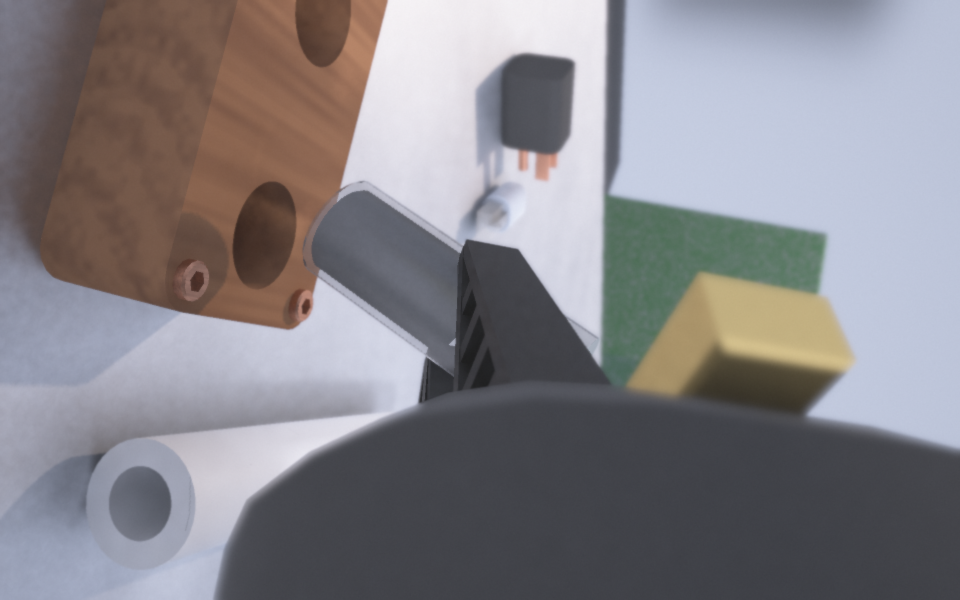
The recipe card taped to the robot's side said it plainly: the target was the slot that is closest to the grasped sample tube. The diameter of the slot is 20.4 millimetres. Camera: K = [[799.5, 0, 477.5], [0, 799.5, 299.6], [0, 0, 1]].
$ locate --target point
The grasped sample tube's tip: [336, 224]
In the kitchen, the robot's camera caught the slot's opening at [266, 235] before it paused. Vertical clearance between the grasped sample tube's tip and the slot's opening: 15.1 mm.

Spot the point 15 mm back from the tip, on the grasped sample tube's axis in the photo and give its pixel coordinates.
[402, 270]
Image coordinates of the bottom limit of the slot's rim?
[255, 289]
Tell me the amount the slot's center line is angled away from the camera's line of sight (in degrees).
58
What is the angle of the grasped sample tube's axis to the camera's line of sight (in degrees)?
65
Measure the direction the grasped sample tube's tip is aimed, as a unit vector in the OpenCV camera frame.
[-0.80, -0.55, 0.24]
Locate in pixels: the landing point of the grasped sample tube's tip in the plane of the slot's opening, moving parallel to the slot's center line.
[263, 208]
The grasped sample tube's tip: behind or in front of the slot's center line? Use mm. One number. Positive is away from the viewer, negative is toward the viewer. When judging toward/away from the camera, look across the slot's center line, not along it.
-2.8
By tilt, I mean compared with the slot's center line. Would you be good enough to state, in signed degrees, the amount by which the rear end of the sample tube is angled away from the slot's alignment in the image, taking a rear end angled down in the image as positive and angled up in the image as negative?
+21°
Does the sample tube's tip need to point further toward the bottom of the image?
Yes
